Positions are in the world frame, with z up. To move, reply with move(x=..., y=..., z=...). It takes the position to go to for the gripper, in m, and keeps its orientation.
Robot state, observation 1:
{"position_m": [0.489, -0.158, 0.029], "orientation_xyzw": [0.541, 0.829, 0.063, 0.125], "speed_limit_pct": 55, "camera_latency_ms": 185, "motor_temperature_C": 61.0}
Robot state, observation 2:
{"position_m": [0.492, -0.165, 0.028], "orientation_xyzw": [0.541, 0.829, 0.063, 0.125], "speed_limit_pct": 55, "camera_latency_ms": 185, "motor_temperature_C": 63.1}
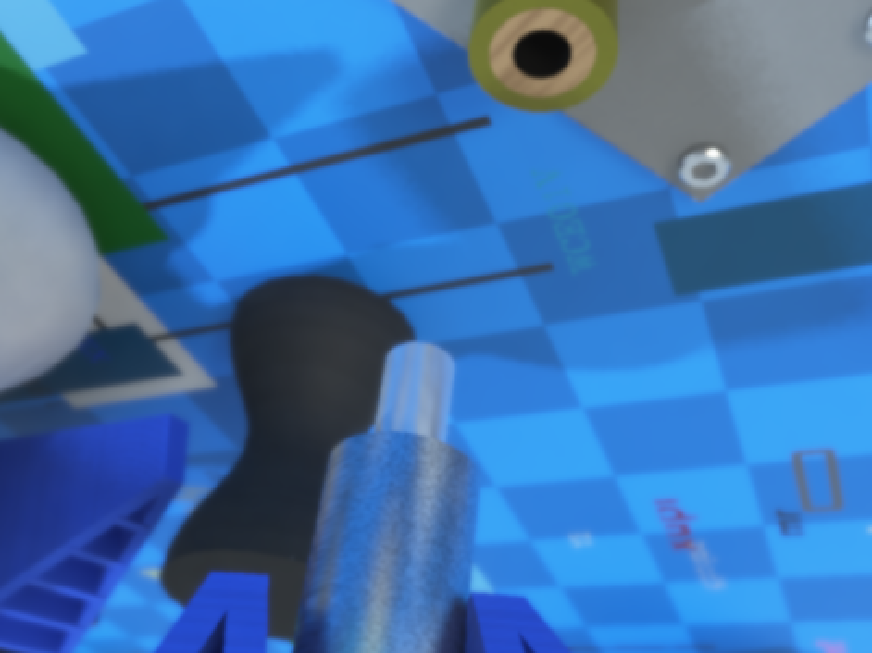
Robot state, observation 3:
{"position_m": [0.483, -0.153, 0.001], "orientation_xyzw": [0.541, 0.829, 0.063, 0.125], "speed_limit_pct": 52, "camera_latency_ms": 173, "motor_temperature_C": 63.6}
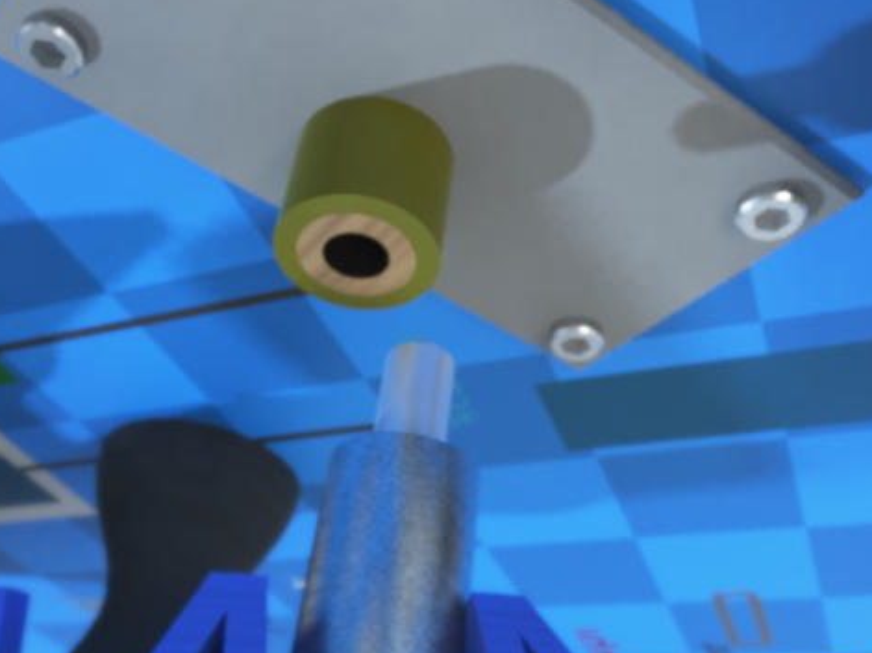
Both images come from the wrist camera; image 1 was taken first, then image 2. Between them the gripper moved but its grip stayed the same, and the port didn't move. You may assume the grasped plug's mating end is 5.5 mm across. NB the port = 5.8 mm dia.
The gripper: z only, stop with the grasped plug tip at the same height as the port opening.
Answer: move(x=0.483, y=-0.153, z=-0.008)
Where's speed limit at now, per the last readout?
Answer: 52%
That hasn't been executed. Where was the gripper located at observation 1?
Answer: [0.489, -0.158, 0.029]
